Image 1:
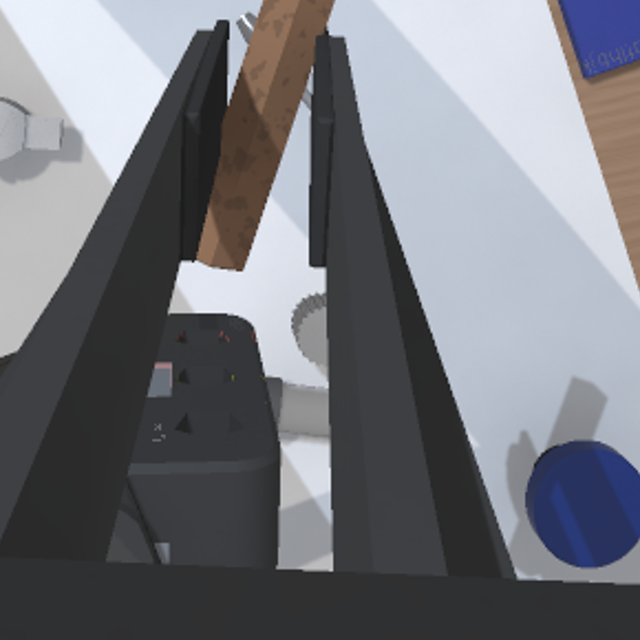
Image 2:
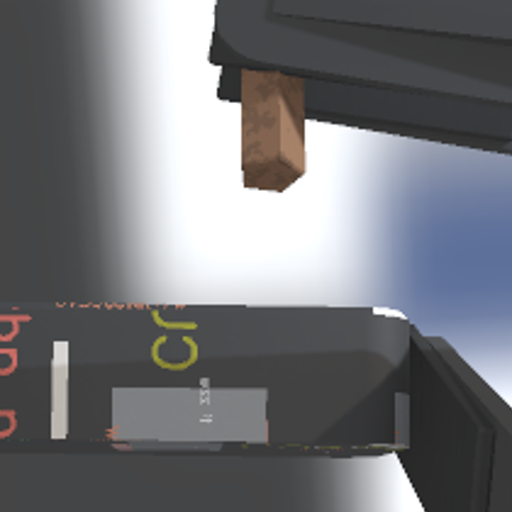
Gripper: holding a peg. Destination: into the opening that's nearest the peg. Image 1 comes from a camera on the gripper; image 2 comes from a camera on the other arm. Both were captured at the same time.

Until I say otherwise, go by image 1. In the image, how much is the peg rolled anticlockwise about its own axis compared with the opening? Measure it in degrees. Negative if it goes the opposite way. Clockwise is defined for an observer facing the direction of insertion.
-6

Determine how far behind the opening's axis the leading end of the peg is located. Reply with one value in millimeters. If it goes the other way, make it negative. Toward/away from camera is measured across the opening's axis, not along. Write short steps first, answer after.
Image 1: leading end at (211, 259), opening at (209, 423)
Image 2: leading end at (270, 176), opening at (293, 335)
Let g be the gap along the axis, d the offset away from image 1's camera, and s the offset to the right in image 1
s ≈ -0.1 mm
In image 1 it looks 21.4 mm out along the axis: 0.92 g + 0.39 d = 21.4
In image 2 it looks -3.2 mm across the axis (right is positive): -1.0 d - 0.05 s = -3.2
Solving: g = 21.9 mm, d = 3.2 mm
Final answer: 3.2

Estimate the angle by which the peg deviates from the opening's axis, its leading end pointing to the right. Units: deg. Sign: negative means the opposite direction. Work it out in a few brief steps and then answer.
Leading end at (211, 259)
30 mm back along its center line: (281, 51)
If it were straight, that would be at (216, 40)
The difference has a component of 65.6 px to the right
At about 7.43 px/mm, that's 65.6 / 7.43 = 8.8 mm
Its tail end leans asin(8.8 / 30) = 17° that way, so its leading end points to the left
Final answer: -17
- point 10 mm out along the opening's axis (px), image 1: (210, 352)
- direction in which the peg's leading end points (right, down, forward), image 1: [-0.32, 0.95, 0.05]
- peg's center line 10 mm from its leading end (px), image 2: (269, 115)
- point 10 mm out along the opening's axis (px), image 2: (293, 262)
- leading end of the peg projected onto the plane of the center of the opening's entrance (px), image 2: (269, 335)
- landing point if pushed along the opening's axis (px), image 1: (208, 414)
